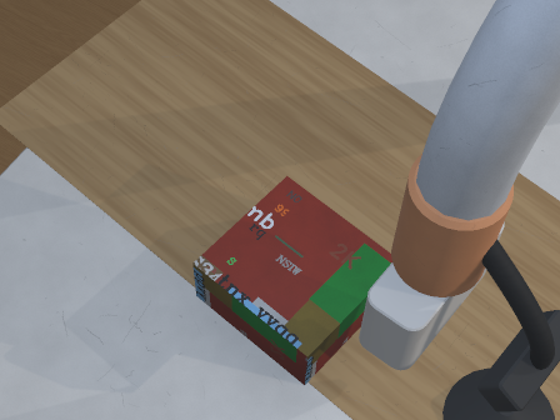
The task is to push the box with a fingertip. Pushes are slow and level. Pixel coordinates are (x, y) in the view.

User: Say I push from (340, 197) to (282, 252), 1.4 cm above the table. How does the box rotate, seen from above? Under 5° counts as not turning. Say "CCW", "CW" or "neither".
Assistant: CCW
